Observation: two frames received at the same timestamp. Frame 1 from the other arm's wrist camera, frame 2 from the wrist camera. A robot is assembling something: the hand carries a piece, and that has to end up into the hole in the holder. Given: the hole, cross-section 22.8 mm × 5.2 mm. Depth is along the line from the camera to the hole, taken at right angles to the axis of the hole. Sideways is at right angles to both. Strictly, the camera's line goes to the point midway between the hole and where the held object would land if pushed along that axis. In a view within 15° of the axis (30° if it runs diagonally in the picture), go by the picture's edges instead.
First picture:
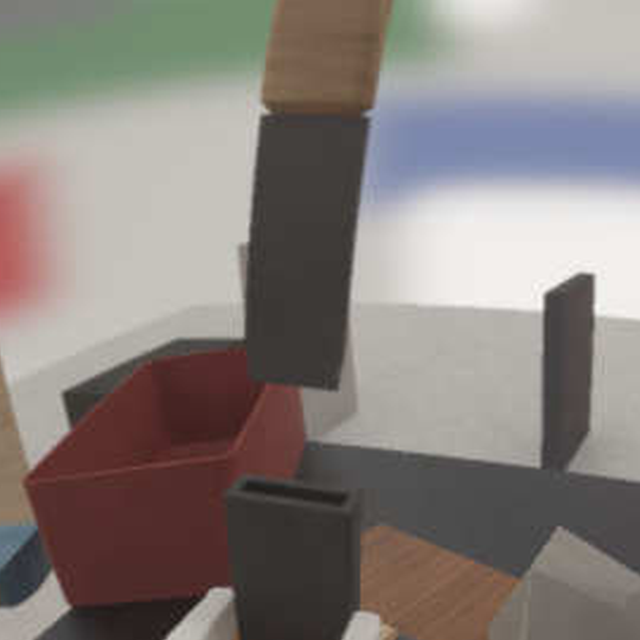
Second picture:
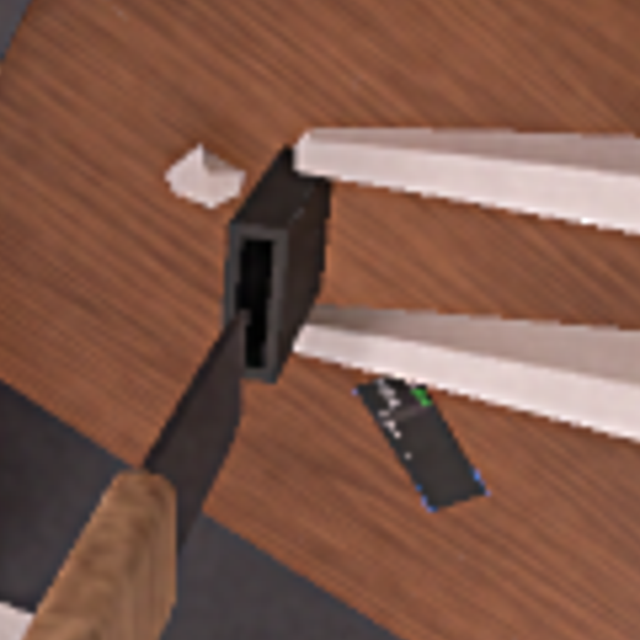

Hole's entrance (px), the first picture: x=293, y=491

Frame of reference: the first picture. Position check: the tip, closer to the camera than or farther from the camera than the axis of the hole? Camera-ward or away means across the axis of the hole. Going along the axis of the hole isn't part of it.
Closer

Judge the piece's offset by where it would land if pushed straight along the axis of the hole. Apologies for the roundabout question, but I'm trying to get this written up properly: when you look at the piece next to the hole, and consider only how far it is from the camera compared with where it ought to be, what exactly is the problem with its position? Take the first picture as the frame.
It's too close to the camera
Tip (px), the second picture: x=241, y=363
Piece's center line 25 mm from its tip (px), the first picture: x=300, y=250
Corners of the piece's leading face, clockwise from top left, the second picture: x=241, y=309, x=247, y=310, x=242, y=416, x=236, y=415
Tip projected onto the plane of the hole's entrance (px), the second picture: x=275, y=300
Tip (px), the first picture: x=293, y=385
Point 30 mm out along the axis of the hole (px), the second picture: x=207, y=384
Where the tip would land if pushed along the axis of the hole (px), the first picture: x=292, y=501
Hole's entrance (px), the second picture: x=252, y=304
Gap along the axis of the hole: 0.024 m
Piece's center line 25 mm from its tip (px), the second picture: x=198, y=441

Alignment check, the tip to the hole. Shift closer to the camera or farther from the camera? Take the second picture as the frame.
Farther

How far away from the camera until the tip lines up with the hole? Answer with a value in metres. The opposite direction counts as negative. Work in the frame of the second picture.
0.003
